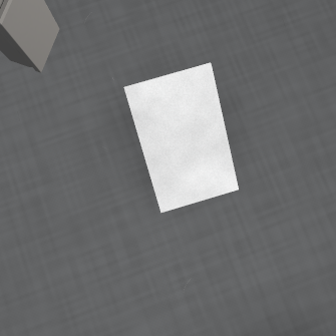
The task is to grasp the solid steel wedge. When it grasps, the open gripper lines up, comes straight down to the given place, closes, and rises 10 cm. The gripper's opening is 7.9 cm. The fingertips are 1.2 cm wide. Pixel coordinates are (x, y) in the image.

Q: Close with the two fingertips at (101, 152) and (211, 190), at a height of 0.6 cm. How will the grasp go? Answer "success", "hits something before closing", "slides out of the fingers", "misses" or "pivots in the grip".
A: hits something before closing
